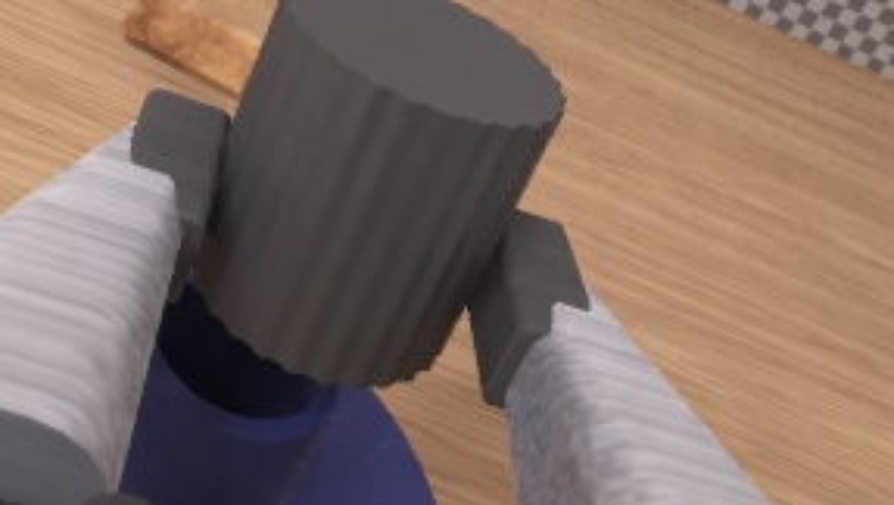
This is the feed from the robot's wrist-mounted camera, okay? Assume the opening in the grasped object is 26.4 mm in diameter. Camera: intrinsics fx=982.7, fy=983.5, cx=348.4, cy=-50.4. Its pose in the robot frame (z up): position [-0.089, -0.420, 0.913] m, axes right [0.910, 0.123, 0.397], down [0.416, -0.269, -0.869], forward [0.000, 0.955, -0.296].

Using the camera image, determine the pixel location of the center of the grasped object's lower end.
(319, 279)
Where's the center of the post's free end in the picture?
(242, 344)
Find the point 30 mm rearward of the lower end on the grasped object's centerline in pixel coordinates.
(421, 48)
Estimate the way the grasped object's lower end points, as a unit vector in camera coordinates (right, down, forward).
[-0.36, 0.88, 0.30]
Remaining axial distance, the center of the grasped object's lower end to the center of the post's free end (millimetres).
10.9 mm
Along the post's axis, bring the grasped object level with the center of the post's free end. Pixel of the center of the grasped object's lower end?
(281, 352)
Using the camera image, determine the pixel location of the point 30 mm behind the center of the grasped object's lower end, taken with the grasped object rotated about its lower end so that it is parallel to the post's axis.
(433, 52)
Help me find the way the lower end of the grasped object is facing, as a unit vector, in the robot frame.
[0.04, 0.01, -1.00]
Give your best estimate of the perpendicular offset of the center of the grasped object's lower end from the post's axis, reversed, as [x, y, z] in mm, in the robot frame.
[-4.6, -1.5, 0.0]
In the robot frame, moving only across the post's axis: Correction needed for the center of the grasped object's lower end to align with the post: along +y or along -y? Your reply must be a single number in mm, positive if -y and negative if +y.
1.5
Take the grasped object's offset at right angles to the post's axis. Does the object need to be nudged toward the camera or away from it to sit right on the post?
Toward it
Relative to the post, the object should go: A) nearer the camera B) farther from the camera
A
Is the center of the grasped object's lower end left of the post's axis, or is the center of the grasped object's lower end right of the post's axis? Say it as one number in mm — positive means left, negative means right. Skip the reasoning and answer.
-4.5
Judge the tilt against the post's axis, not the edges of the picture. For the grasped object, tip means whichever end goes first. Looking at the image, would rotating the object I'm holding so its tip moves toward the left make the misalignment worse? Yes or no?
No
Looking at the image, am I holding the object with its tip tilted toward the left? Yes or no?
No
